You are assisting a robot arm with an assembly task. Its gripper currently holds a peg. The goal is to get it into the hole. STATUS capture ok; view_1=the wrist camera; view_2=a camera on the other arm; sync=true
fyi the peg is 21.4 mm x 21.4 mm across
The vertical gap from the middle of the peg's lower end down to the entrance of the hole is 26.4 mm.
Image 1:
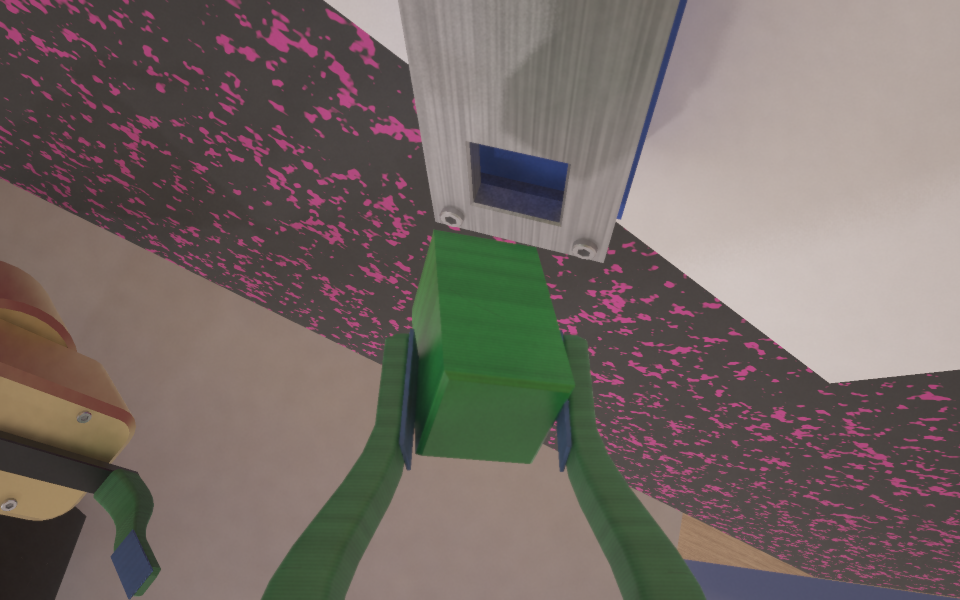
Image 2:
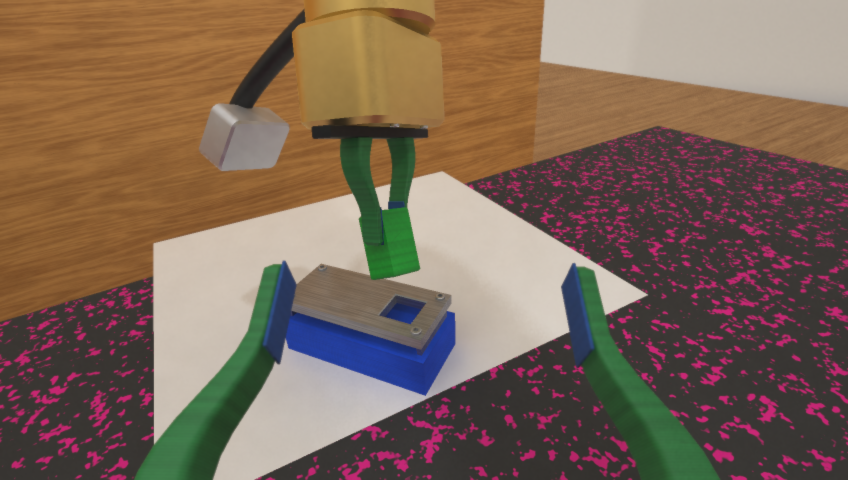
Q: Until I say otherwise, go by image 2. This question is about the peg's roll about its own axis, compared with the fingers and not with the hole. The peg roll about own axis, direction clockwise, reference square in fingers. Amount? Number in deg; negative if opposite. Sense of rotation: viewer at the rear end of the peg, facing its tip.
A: +16

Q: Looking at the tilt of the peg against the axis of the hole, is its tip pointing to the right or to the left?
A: right

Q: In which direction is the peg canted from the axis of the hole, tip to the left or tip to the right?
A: right

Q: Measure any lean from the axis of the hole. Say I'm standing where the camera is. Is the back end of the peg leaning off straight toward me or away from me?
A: Away

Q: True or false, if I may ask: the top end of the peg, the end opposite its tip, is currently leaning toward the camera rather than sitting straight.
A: False

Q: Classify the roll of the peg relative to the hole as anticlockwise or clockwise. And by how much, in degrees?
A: clockwise, 15°

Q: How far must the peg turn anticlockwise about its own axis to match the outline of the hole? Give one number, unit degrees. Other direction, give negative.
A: +15

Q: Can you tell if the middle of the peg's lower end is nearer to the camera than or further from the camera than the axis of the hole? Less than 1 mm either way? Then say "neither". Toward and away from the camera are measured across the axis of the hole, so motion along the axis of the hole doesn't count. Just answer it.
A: nearer
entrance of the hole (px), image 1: (516, 186)
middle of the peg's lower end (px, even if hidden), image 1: (471, 276)
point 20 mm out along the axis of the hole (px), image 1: (491, 257)
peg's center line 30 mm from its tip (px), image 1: (486, 384)
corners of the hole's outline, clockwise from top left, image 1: (468, 143), (567, 165), (558, 224), (472, 204)
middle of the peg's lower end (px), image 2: (396, 275)
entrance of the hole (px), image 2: (402, 308)
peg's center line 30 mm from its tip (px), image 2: (385, 226)
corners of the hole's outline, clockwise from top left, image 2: (395, 294), (426, 302), (410, 323), (378, 314)
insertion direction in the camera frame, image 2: [0.05, 0.86, 0.50]
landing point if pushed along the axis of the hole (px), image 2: (399, 310)
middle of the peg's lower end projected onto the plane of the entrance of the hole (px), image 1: (506, 181)
